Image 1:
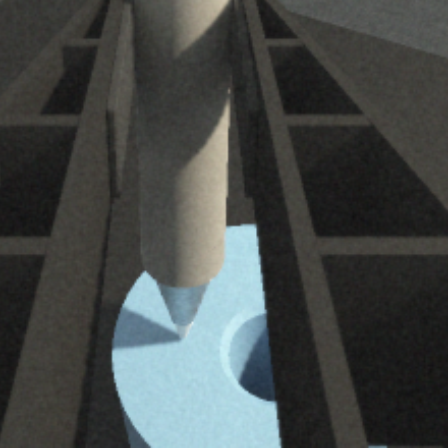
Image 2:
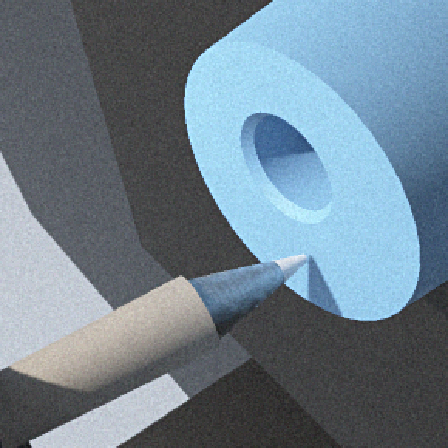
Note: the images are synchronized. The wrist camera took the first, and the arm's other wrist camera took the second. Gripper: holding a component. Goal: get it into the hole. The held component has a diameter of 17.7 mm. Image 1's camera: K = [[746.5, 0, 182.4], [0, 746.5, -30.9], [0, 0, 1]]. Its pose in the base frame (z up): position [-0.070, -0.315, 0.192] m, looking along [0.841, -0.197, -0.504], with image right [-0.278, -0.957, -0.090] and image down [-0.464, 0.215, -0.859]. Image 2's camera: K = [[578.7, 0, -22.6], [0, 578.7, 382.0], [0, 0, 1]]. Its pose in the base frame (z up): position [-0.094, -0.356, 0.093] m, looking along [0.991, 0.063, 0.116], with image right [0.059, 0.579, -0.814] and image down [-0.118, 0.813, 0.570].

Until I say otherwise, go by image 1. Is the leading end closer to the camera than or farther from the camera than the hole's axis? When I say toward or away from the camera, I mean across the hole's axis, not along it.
Farther
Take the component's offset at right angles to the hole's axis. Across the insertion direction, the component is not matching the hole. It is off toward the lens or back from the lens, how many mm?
Back from the lens, 4.8 mm.
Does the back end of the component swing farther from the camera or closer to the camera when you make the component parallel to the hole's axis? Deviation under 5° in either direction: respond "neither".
Closer
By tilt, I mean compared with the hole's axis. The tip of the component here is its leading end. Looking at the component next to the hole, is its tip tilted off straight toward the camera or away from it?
Its tip is tilted off toward the camera.
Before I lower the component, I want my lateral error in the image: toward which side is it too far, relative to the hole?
The left.
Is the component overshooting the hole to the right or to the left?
left
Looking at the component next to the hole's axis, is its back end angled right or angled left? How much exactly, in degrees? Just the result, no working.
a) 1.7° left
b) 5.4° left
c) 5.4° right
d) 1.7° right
c
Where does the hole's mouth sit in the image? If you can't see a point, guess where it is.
[275, 350]
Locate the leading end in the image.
[182, 335]
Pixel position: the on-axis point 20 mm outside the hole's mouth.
[272, 291]
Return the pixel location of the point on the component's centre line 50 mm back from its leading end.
[182, 152]
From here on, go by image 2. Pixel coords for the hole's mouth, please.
[283, 170]
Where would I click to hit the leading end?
[305, 258]
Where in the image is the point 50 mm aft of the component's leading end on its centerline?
[88, 368]
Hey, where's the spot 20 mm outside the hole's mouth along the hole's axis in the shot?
[193, 233]
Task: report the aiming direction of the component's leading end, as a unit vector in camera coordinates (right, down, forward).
[0.87, -0.46, -0.20]
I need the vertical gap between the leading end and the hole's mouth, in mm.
1.2 mm
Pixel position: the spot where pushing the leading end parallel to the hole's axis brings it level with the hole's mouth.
[310, 254]
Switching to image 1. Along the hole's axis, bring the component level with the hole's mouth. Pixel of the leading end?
[183, 338]
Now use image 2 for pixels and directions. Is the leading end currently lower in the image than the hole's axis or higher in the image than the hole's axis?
Lower
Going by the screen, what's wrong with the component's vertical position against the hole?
It's low
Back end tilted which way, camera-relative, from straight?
Away from the camera.
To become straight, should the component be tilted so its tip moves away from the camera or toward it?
It should be tilted so its tip moves away from the camera.
